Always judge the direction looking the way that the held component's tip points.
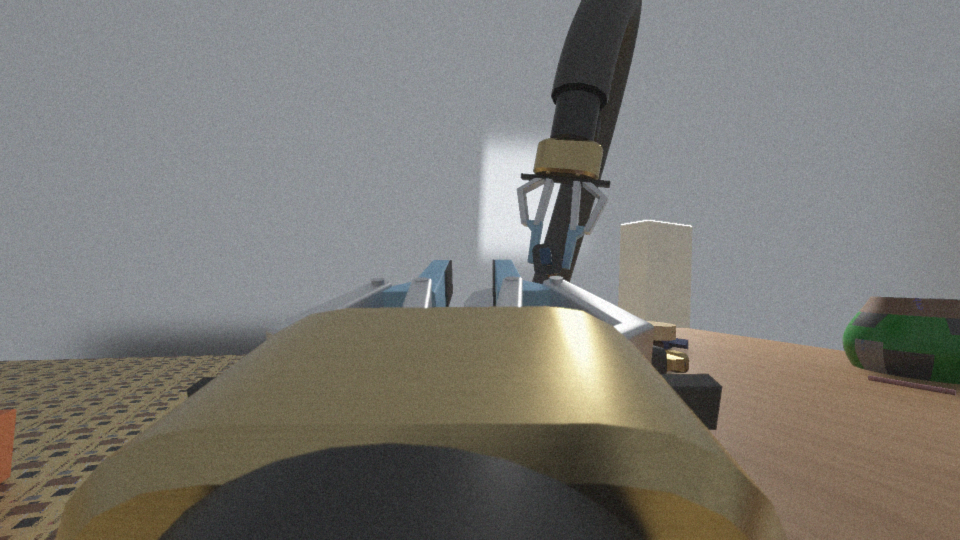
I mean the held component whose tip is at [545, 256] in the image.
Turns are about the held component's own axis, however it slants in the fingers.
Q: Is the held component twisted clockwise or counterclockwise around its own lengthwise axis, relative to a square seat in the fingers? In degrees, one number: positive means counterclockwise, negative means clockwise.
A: -17
